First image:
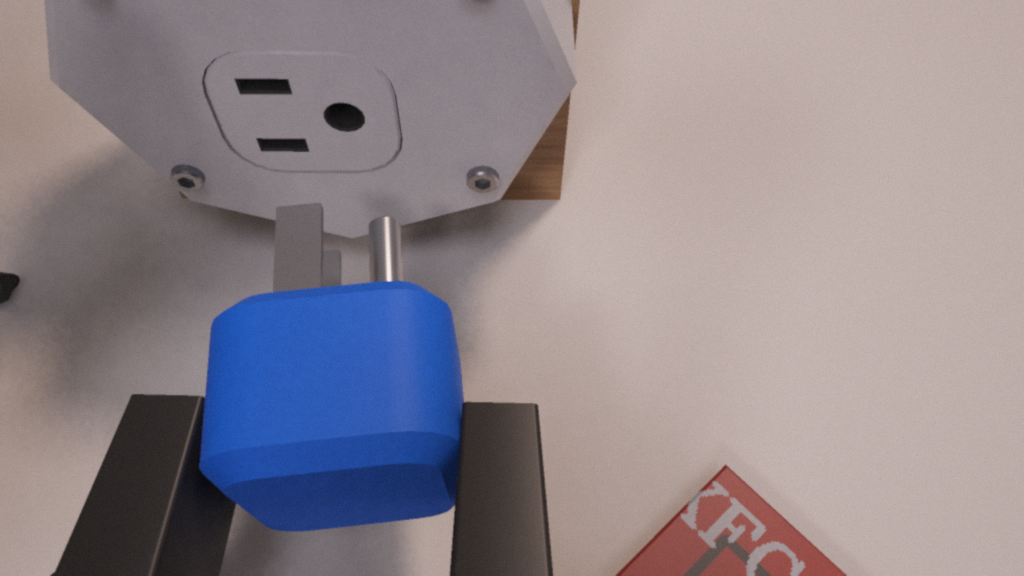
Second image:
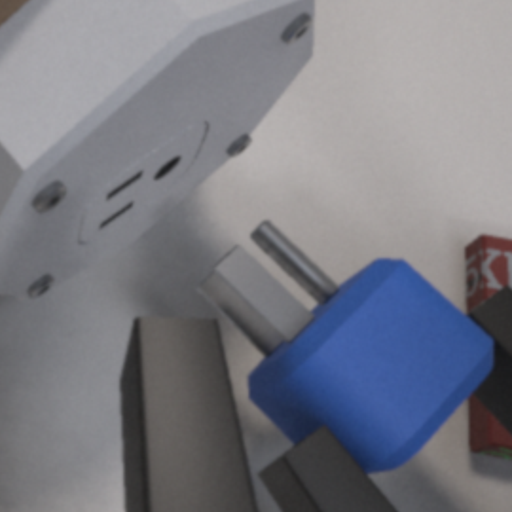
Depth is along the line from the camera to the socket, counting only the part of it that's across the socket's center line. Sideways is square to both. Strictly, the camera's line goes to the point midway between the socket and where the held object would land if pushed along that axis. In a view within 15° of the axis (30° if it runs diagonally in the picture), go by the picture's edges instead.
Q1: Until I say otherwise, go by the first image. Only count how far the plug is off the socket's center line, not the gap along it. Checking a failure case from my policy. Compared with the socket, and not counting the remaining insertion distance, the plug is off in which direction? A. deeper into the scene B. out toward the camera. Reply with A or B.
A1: A
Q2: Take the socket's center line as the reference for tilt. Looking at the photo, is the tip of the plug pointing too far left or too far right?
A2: It's pointing too far left.
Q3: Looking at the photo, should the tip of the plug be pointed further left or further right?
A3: It should be pointed further right.
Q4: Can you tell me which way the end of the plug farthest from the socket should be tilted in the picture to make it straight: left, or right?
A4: Left
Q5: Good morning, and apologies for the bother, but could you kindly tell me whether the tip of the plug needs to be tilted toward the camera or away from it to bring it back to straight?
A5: Away
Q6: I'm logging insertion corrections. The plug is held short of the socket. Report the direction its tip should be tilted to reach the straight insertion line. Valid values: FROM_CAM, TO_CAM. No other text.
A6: FROM_CAM
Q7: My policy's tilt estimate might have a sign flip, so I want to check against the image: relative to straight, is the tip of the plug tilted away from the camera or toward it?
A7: The tip is tilted toward the camera.
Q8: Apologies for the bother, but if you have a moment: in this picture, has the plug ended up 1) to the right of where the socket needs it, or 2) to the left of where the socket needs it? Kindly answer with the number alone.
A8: 1
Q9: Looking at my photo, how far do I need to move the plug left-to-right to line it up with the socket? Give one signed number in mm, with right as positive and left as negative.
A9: -8.1 mm
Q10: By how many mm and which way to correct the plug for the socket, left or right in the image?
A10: 8.1 mm left
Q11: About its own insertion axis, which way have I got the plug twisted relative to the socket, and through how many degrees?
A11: Counterclockwise, through 2 degrees.
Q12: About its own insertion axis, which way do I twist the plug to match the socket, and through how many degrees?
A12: Clockwise, through 2 degrees.
